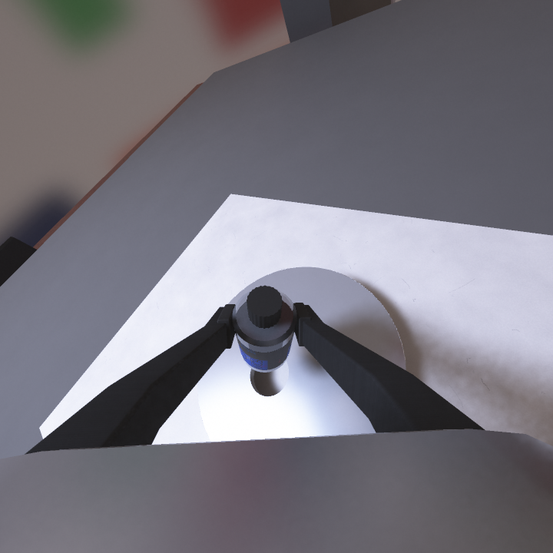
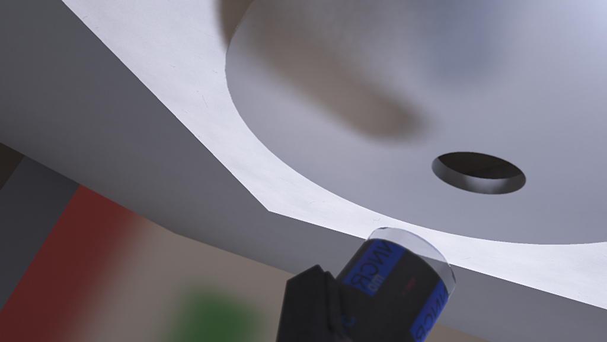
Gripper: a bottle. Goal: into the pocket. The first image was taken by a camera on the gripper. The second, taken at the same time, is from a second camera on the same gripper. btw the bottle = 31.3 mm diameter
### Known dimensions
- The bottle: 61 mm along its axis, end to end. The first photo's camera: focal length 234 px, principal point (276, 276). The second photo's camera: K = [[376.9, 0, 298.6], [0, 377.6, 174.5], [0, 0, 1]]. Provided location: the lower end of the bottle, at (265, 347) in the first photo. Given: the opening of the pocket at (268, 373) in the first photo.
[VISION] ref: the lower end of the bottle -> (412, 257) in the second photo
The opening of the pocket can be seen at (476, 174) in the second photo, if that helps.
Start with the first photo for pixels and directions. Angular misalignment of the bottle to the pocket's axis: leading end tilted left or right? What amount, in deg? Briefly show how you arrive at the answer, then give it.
Leading end at (265, 347)
50 mm back along its center line: (264, 312)
If it were straight, that would be at (223, 317)
The difference has a component of 37.2 px right
At about 1.9 px/mm, that's 37.2 / 1.9 = 19.6 mm
Its rear end leans asin(19.6 / 50) = 23° that way, so its leading end points left
=> left, 23 degrees

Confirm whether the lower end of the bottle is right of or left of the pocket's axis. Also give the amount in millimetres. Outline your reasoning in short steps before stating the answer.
Leading end at (265, 347), pocket at (268, 373)
Gap along the axis ≈ 39.3 mm
Pushed straight in, it lands at (285, 362)
Its miss has a component of 16.6 px right
Scale that way ≈ 1.21 px/mm
Offset = 16.6 / 1.21 = 13.7 mm
=> right, 13.7 mm

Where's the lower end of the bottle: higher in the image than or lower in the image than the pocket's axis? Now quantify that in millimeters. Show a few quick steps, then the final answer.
Leading end at (265, 347), pocket at (268, 373)
Gap along the axis ≈ 39.3 mm
Pushed straight in, it lands at (285, 362)
Its miss has a component of 9.2 px up in the image
Scale that way ≈ 1.35 px/mm
Offset = 9.2 / 1.35 = 6.8 mm
=> higher, 6.8 mm

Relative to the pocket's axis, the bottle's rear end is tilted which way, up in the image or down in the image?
up
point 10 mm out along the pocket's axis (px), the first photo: (263, 370)
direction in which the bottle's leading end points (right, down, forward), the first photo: [-0.03, 0.58, 0.81]
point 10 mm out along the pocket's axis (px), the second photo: (470, 198)
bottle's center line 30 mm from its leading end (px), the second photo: (363, 329)
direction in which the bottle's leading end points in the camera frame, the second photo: [0.63, -0.61, 0.47]
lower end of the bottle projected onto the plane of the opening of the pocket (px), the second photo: (440, 157)
